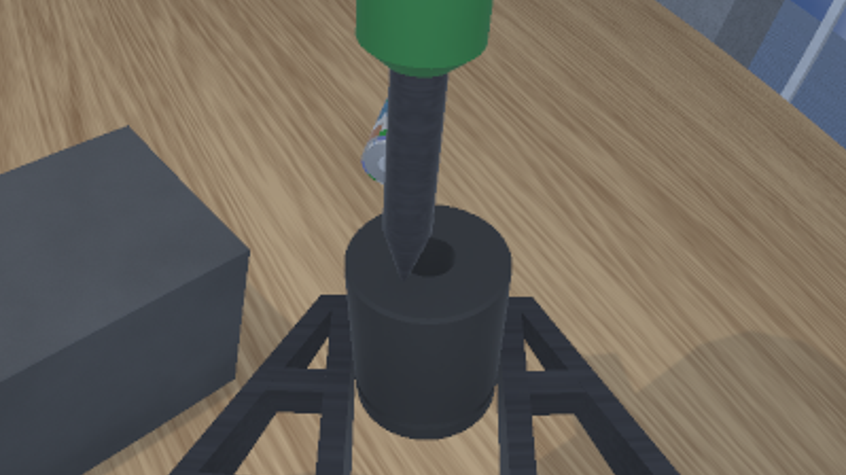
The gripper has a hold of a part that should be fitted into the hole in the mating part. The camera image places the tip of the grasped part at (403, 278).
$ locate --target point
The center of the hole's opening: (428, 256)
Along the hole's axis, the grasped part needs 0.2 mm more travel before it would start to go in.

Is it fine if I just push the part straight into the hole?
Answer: Not yet. Swing the part's tail end 3° left, pivoting on its leading end. Move the part 2.5 mm right and 3.3 mm to the far side. Then guide it straight in.
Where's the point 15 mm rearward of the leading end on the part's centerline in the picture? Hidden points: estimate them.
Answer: (412, 163)
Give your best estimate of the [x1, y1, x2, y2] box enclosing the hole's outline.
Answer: [400, 237, 455, 276]
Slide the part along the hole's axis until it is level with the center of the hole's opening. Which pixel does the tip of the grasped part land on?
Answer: (403, 279)
